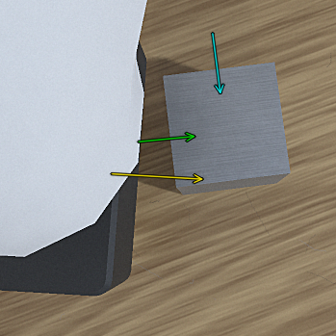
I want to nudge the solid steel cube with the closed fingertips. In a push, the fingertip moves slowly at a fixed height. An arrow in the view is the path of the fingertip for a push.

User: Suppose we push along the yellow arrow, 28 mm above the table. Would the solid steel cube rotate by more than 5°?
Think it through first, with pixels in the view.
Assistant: The push goes from [111, 173] to [201, 179].
In the view, it goes mostly right.
The center of mass is at [224, 134].
The push's line passes below the center of mass.
Pushing right, below the center of mass, turns it counterclockwise.
Answer: Yes
